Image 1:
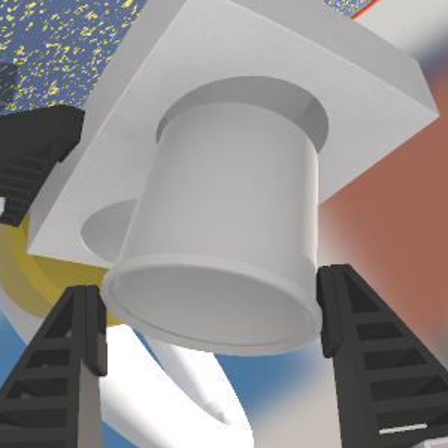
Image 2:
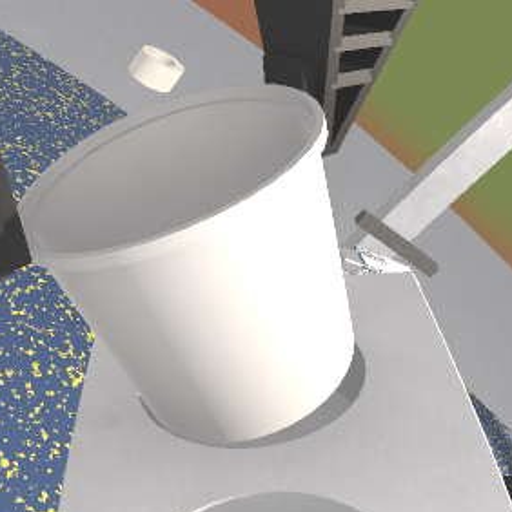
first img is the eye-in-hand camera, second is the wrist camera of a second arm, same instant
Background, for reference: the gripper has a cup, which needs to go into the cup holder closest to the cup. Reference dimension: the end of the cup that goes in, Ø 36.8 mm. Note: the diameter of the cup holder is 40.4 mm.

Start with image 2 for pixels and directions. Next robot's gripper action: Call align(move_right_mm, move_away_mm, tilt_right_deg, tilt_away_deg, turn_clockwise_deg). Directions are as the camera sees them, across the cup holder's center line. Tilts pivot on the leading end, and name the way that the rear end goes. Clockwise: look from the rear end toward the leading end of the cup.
align(0.5, 2.3, 12, 7, 0)
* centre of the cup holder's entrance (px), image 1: x=243, y=138
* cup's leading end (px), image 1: x=237, y=158
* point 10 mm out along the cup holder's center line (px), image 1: x=247, y=172
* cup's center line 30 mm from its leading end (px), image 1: x=217, y=272
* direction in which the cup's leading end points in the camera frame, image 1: [0.15, -0.91, 0.38]
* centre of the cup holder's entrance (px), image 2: x=250, y=369
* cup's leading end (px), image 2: x=246, y=357
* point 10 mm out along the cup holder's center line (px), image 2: x=245, y=322
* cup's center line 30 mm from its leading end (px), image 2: x=185, y=213
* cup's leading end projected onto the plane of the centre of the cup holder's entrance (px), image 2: x=248, y=377
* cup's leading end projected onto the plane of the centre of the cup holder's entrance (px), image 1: x=236, y=143

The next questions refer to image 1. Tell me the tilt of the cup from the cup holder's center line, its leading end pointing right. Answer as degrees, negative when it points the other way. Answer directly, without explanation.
+13.4
